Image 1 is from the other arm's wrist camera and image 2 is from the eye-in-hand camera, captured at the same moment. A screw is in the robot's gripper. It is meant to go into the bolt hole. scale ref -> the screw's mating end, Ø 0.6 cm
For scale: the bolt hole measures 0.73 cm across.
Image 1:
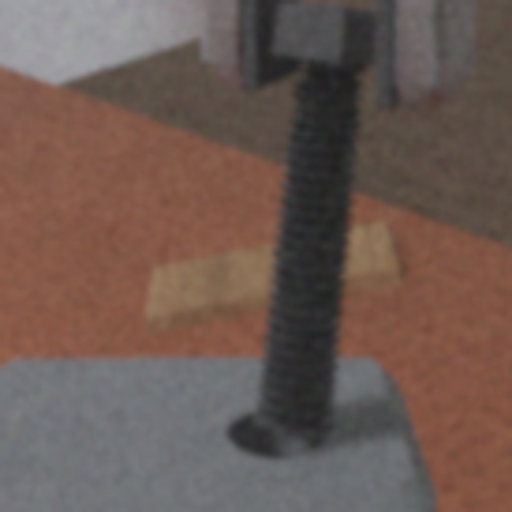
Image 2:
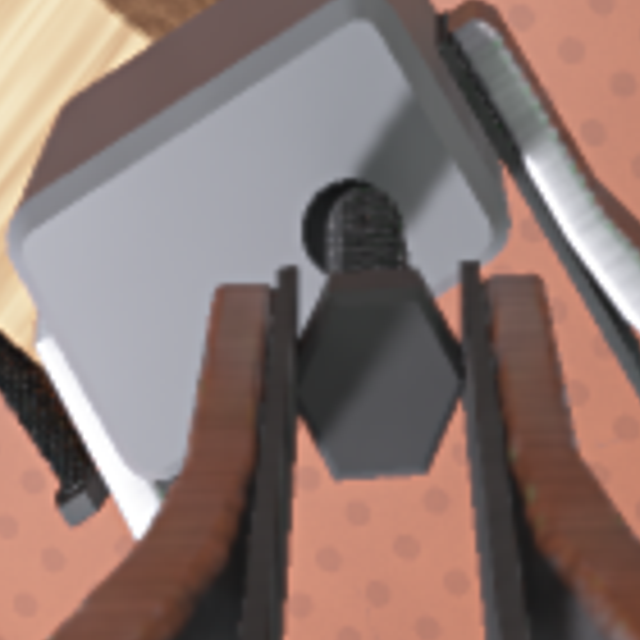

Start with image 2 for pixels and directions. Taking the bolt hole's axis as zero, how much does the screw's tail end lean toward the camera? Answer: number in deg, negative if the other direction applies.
11
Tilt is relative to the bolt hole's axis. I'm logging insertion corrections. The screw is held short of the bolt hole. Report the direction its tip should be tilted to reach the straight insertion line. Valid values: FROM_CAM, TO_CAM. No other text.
TO_CAM
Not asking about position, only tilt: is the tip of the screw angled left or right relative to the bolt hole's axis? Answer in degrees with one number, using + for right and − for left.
-1
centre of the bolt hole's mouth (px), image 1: x=275, y=433
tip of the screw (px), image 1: x=292, y=426
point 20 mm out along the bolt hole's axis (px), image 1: x=277, y=157
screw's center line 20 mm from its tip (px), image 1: x=322, y=143
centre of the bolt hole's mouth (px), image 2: x=348, y=229
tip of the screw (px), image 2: x=364, y=228
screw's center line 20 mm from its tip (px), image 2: x=373, y=322
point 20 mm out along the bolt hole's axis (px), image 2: x=345, y=390
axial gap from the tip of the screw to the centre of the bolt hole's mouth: 0.7 mm
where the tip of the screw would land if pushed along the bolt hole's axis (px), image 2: x=364, y=224
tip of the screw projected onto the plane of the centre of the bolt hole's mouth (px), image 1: x=292, y=435
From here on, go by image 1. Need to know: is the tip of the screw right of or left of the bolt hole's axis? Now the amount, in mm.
1.3 mm right
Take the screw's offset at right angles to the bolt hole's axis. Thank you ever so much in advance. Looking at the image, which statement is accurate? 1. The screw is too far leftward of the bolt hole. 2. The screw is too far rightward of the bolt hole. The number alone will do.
2
